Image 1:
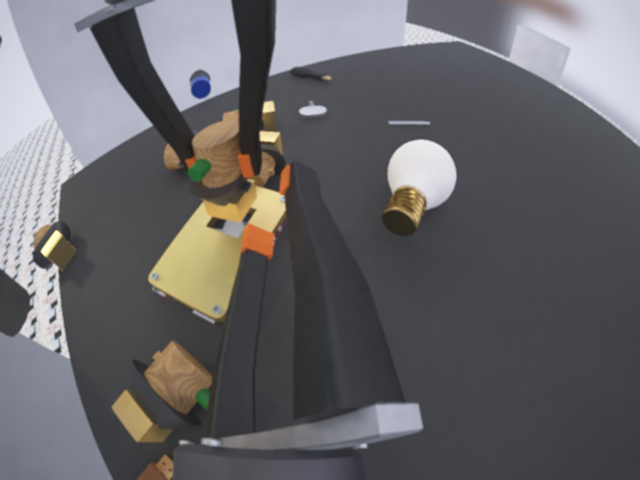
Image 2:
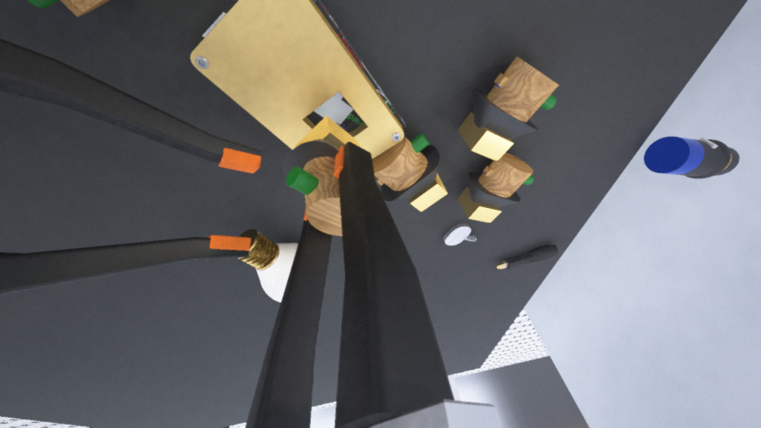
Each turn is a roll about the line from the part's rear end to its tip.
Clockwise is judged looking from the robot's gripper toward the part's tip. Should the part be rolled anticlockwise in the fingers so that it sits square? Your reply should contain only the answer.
yes

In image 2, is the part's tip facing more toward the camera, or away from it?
away
